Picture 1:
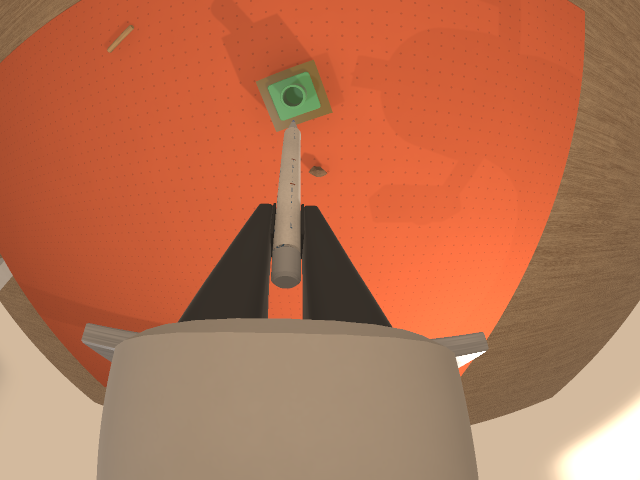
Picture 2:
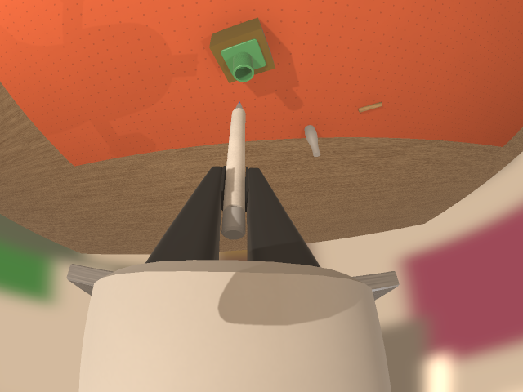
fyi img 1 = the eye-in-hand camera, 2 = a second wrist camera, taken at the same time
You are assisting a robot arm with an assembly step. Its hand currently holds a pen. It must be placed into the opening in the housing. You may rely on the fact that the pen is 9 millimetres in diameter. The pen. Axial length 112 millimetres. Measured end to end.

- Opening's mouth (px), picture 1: [292, 96]
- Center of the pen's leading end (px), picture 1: [293, 120]
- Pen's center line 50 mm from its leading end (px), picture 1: [290, 165]
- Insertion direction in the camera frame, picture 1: [0.00, -0.56, 0.83]
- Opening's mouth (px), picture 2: [243, 73]
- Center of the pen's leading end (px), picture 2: [239, 102]
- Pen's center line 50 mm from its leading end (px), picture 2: [237, 139]
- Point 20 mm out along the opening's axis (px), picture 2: [244, 85]
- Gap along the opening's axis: 56.3 mm
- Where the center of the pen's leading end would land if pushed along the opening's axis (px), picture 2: [237, 64]
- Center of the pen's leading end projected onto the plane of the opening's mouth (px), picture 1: [299, 109]

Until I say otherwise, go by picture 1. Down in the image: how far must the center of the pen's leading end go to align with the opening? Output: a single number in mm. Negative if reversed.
-10.7

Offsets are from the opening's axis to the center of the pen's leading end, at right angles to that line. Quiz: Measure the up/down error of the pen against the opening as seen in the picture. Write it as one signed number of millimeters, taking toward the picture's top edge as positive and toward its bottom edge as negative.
-10.7 mm

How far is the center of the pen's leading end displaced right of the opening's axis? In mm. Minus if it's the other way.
+5.3

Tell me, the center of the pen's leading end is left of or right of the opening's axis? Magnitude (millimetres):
Right, 5.3 mm

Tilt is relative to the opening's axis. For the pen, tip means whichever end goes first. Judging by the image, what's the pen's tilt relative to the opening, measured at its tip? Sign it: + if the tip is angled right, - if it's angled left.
-3°

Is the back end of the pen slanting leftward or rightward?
It slants rightward.

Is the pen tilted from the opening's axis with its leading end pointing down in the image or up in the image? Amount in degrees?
Up, 15 degrees

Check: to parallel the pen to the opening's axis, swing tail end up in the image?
Yes
